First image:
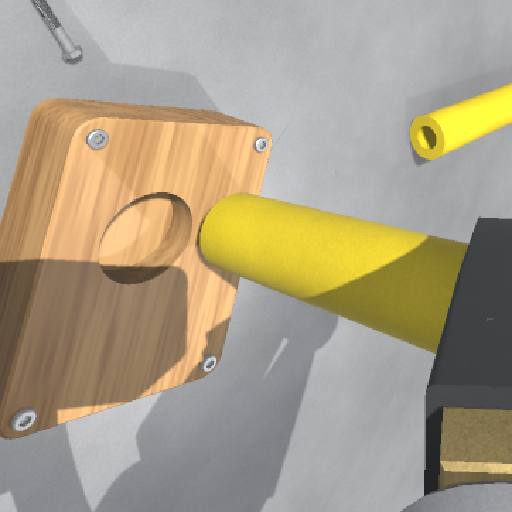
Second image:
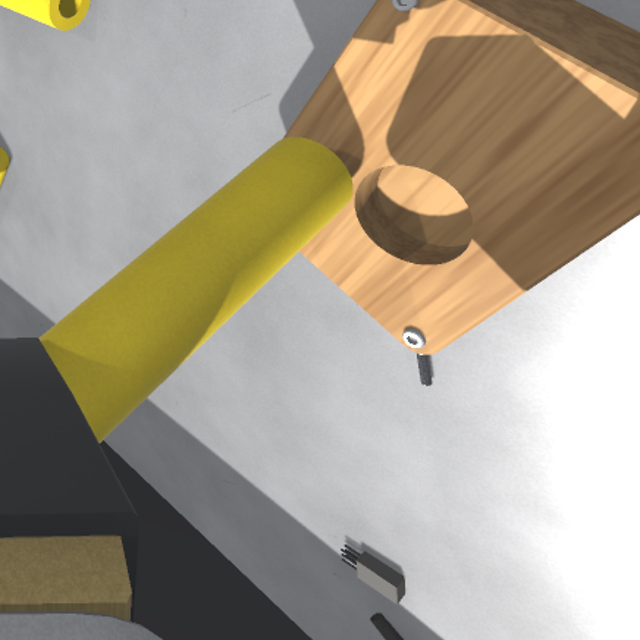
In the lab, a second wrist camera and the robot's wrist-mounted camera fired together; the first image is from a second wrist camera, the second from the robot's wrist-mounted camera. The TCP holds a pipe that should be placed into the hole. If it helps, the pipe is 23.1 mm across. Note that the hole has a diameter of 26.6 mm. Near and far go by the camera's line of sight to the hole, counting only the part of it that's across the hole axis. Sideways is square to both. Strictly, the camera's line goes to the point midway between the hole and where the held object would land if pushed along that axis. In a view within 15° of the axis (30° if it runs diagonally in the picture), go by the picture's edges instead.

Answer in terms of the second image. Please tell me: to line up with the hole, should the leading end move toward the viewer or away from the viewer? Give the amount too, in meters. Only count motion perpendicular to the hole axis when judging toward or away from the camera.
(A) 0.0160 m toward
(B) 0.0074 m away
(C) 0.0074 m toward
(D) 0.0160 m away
C
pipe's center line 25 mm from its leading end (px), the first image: (283, 244)
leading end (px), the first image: (236, 230)
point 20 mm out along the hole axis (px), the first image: (185, 261)
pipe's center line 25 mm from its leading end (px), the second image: (250, 226)
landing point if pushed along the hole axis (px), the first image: (219, 221)
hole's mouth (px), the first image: (148, 237)
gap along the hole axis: 0.0090 m
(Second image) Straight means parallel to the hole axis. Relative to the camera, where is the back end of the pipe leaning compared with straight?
Away from the camera
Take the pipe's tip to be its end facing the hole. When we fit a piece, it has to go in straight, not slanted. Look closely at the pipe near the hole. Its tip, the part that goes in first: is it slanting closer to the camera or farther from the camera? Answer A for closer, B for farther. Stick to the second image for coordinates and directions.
A
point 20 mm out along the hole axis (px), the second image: (366, 247)
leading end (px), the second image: (308, 175)
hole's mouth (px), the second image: (409, 215)
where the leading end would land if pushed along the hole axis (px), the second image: (327, 163)
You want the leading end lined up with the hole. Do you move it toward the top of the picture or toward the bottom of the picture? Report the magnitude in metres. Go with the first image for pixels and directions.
0.0135 m down
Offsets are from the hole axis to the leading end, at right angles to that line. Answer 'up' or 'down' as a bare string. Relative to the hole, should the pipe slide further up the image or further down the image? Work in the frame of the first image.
down
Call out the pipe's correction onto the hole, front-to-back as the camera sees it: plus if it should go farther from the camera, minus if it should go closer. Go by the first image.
-18.1 mm
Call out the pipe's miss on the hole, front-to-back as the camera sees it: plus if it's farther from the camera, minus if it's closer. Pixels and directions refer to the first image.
+18.1 mm
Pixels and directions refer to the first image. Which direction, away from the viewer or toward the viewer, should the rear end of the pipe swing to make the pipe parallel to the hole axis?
away
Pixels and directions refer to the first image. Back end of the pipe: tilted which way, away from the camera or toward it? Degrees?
Toward the camera, 9°
